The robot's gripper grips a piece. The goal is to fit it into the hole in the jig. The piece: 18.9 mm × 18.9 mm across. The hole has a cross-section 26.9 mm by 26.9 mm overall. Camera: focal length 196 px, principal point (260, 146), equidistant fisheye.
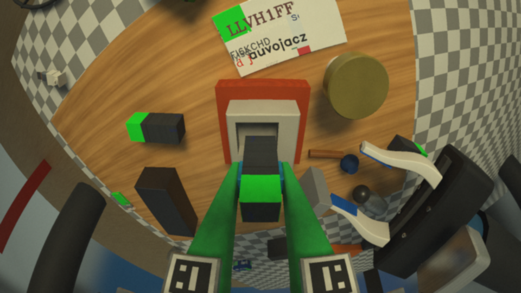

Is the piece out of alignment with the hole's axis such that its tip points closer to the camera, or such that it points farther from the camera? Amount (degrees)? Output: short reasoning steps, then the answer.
If it were straight, the piece would be seen about 38° from end-on
It's seen about 39° from end-on
Its rear end leans 39 - 38 = 1° farther from the camera, so its tip points closer to the camera
Answer: Closer, 1°
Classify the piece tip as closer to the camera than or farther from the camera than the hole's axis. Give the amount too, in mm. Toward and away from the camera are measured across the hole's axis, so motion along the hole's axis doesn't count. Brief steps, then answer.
Tip at (260, 146), hole at (257, 139)
Gap along the axis ≈ 2.0 mm
Pushed straight in, it lands at (260, 145)
Its miss has a component of 5.2 px farther from the camera
Scale that way ≈ 1.21 px/mm
Offset = 5.2 / 1.21 = 4.3 mm
Answer: Farther, 4.3 mm
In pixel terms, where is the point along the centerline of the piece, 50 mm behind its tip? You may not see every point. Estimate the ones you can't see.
(260, 212)
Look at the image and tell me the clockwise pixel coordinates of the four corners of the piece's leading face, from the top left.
(246, 135), (274, 135), (273, 157), (247, 157)
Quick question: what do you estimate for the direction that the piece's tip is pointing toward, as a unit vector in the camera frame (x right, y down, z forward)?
[0.00, -0.62, 0.78]
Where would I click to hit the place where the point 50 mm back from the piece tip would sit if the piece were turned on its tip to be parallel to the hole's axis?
(260, 212)
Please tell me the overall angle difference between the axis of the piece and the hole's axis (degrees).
0°
